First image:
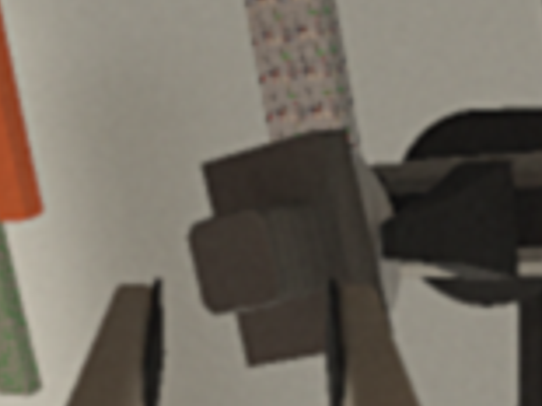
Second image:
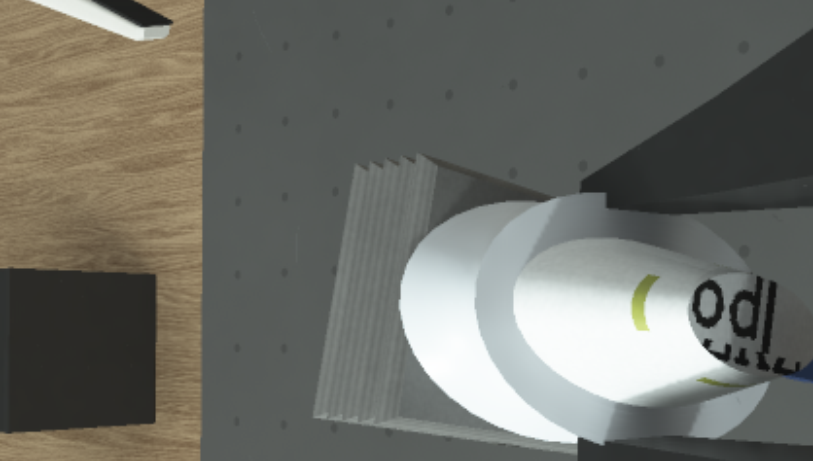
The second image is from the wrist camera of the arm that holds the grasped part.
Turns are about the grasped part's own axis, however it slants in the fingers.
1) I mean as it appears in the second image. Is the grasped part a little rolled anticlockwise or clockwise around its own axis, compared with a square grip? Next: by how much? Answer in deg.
9.9° clockwise
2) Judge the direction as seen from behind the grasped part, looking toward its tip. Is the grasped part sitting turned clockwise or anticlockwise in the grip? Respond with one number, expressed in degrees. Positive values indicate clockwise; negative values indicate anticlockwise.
9.9
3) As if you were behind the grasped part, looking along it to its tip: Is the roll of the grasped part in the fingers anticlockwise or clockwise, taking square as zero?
Clockwise
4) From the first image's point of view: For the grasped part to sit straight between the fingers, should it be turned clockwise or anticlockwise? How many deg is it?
9.9° clockwise
